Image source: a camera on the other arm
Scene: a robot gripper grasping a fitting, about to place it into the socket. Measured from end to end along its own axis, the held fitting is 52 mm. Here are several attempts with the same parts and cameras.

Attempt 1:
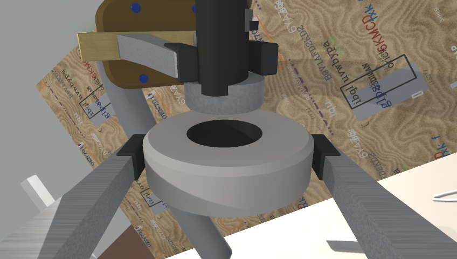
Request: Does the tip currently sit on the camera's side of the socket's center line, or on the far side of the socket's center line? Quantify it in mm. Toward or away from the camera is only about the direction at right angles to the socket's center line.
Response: 0.0 mm

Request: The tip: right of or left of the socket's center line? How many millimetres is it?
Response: 0.0 mm

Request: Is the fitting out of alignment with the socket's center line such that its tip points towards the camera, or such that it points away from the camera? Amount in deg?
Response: 0 degrees
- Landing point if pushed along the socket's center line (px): (224, 131)

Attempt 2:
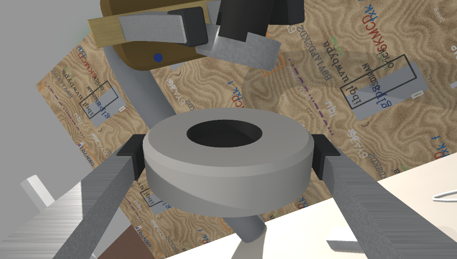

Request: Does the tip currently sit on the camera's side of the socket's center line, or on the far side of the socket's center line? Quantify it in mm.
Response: Far side, 1.6 mm

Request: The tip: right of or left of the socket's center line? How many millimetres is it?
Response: Right, 3.6 mm

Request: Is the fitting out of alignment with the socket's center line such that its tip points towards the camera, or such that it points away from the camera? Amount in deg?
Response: Towards, 6 degrees
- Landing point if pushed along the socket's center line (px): (233, 130)

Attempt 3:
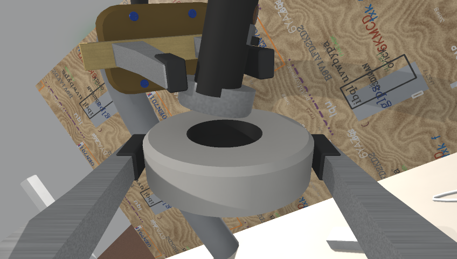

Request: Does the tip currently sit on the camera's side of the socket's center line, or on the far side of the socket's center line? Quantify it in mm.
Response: Far side, 4.8 mm

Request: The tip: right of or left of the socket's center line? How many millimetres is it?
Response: Left, 3.8 mm

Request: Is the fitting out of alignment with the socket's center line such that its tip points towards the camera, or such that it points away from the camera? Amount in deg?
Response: Towards, 5 degrees
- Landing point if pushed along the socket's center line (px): (214, 127)

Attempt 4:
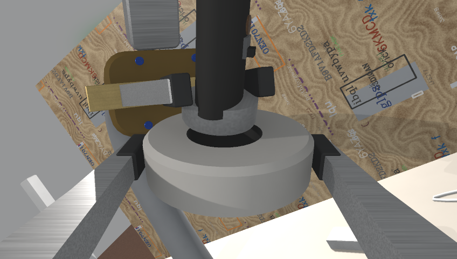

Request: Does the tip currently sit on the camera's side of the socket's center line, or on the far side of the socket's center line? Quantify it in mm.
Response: Far side, 3.8 mm

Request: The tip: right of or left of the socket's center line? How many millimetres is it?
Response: Left, 2.0 mm

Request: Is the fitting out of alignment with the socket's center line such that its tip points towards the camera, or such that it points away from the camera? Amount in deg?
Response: Away, 6 degrees
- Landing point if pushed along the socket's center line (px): (219, 128)
